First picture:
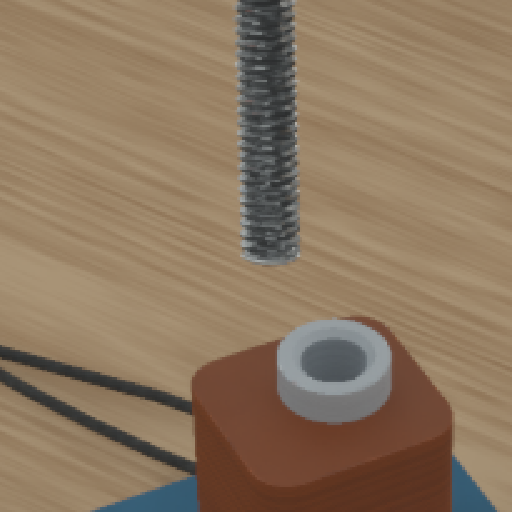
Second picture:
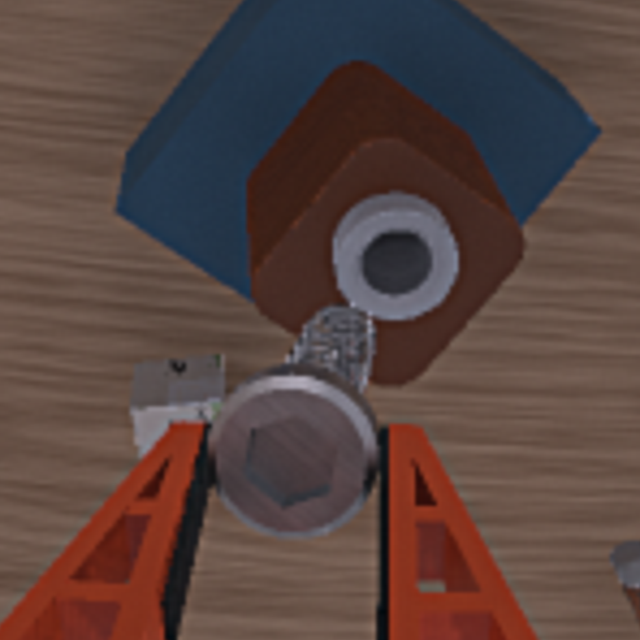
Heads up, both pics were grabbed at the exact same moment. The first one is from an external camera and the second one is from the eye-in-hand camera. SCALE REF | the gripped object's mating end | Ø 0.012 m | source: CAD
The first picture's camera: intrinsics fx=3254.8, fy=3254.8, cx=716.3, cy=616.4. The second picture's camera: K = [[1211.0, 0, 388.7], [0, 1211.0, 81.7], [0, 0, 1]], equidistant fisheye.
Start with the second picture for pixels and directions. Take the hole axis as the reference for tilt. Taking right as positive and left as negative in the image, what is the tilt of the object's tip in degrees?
4.7°

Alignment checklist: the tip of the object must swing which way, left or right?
left

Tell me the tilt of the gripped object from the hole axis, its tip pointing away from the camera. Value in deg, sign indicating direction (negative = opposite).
21.1

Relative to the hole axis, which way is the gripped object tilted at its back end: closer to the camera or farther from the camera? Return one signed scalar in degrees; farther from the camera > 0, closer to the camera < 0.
-21.1

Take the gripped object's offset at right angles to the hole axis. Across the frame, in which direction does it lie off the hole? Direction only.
left

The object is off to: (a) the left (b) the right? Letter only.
a
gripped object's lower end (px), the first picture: (270,257)
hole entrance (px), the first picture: (333,354)
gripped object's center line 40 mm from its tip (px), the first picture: (265,56)
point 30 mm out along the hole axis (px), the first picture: (331,238)
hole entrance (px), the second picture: (397,267)
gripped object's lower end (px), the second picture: (341,337)
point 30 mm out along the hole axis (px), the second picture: (422,349)
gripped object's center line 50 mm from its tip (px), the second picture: (312,407)
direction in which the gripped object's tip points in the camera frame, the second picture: [0.03, 0.03, 1.00]
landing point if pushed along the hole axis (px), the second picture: (330,277)
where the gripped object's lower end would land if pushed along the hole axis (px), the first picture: (273,342)
